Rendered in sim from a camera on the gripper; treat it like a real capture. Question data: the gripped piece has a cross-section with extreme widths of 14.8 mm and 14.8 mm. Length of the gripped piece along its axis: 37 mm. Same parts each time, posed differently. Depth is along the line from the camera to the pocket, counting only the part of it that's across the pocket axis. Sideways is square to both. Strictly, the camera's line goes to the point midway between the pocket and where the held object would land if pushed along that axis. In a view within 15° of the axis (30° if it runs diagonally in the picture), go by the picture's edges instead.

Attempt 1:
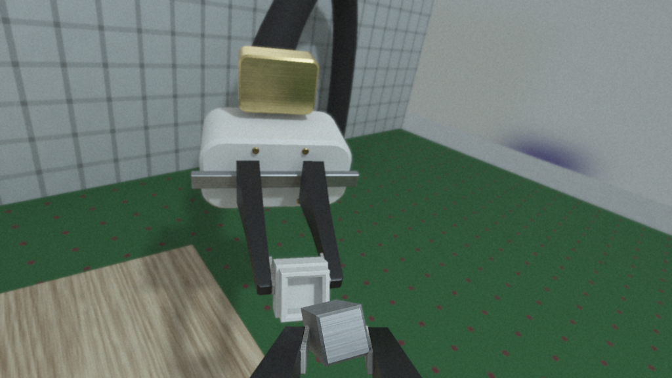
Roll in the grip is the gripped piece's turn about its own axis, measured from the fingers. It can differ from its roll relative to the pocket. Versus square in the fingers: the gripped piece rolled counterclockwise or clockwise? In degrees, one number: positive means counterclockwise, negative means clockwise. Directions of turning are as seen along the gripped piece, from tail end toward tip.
12.4

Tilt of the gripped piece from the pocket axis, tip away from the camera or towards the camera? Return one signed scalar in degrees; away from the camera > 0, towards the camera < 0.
14.7

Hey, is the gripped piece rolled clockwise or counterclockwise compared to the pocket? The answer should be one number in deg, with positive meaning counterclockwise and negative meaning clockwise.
8.4

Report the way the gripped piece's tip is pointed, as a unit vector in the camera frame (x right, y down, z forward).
[-0.22, 0.25, 0.94]

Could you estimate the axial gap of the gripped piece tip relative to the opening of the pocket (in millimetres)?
26 mm

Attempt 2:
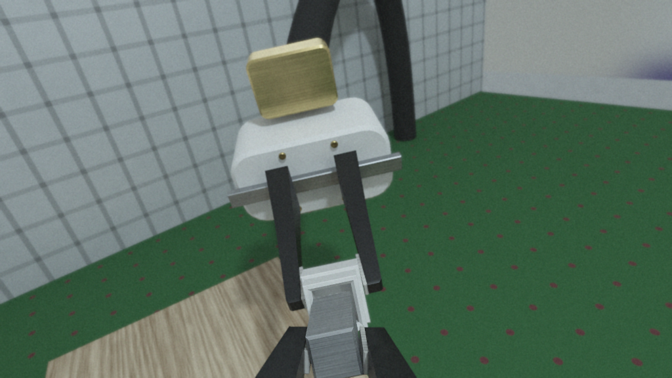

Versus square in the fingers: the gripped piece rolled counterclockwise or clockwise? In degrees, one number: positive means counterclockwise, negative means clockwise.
12.4

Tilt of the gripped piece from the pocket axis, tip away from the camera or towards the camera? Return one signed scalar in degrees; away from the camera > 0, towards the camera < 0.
0.0

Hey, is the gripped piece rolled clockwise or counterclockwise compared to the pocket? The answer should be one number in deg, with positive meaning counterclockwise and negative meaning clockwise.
0.0

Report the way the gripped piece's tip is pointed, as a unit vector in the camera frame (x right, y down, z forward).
[0.01, -0.02, 1.00]

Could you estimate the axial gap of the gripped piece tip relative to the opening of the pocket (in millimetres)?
4 mm

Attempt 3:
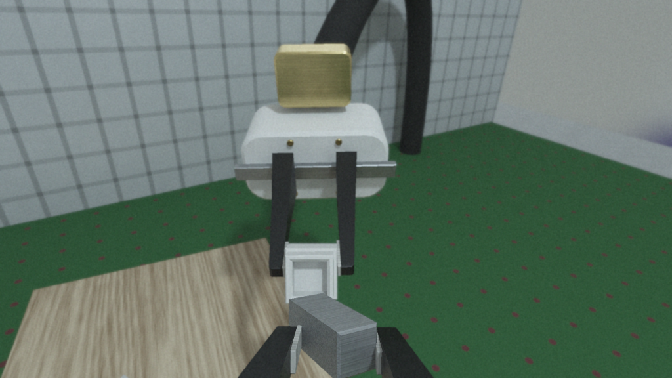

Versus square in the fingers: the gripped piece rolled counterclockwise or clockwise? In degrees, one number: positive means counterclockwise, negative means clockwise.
0.0

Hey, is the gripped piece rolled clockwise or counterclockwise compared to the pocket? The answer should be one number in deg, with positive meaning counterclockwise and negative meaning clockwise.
-0.8

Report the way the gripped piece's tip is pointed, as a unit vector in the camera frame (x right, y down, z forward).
[-0.51, -0.02, 0.86]

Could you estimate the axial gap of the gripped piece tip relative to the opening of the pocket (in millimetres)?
30 mm

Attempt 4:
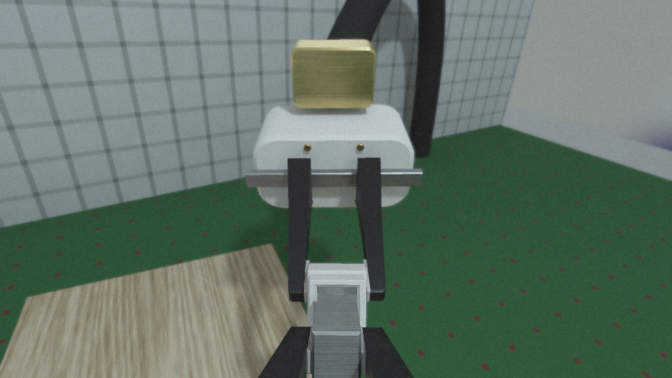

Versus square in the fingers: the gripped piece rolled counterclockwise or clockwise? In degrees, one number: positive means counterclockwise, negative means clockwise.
0.0

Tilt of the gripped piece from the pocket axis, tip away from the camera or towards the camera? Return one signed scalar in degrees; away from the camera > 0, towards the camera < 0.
0.0

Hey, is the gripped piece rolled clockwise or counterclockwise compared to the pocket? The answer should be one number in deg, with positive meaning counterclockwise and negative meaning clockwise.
0.0

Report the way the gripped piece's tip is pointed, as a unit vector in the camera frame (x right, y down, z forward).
[0.01, -0.02, 1.00]

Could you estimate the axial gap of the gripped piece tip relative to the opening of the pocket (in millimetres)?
5 mm

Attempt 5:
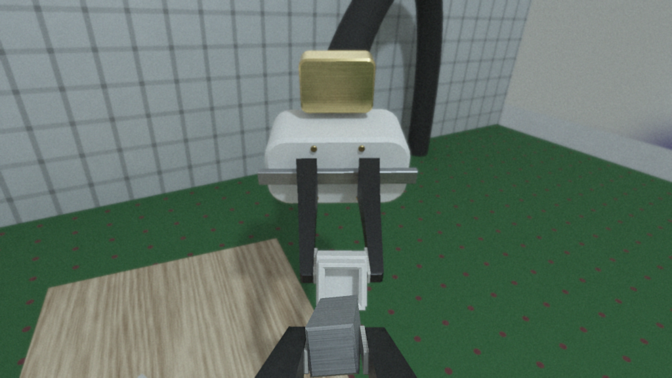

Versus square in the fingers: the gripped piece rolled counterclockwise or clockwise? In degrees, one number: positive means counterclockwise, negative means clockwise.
7.1

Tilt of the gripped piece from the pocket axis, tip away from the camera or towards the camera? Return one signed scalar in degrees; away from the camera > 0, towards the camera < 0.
4.3

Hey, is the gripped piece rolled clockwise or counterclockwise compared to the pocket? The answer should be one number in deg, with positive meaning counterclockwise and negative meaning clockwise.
7.2

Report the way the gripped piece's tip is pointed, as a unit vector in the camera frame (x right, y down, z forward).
[0.09, 0.05, 0.99]

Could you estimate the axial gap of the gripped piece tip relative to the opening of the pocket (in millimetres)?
31 mm

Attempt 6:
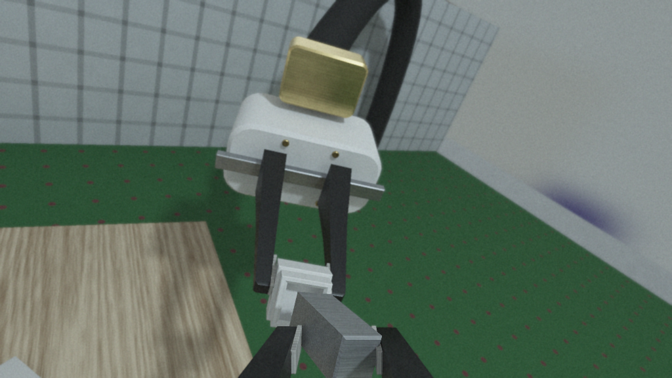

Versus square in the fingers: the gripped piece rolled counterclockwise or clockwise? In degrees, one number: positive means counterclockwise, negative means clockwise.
-15.1

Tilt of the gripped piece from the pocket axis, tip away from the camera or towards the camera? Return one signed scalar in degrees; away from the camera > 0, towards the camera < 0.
-8.2

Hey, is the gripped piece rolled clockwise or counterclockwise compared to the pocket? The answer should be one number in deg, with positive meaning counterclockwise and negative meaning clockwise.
-1.0

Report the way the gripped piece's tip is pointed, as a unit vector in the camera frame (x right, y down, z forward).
[-0.47, -0.12, 0.87]

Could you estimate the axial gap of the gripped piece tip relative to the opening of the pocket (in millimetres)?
17 mm

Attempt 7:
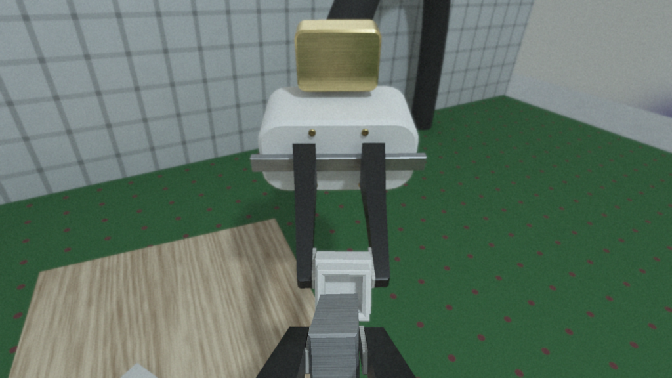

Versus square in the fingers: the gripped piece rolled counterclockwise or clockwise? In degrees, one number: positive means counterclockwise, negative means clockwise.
3.0

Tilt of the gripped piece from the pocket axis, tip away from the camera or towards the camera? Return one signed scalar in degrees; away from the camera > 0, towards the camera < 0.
3.7

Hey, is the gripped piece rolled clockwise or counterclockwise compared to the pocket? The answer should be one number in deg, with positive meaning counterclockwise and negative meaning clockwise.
3.1

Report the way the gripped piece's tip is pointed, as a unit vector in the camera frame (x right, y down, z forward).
[0.06, -0.04, 1.00]

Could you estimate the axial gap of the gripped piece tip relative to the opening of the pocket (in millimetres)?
13 mm

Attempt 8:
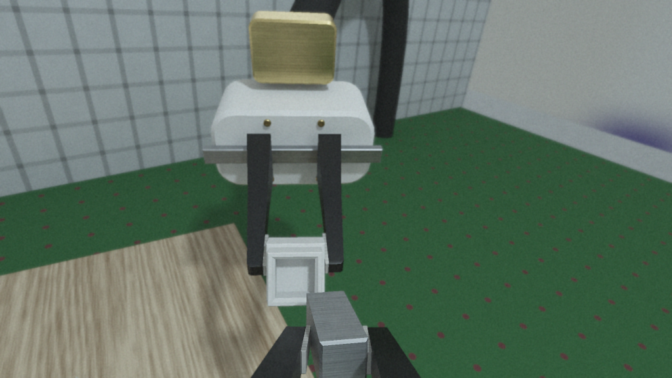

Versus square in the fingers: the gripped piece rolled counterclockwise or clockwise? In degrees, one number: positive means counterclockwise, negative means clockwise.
-0.6

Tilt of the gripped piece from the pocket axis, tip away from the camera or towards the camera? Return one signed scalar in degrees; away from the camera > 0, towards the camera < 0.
-3.3

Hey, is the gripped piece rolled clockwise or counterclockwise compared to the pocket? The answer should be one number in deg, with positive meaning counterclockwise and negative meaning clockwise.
0.0

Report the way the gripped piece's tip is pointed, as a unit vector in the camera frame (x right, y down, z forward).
[-0.19, -0.12, 0.98]

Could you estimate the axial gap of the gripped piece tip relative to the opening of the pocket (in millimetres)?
10 mm
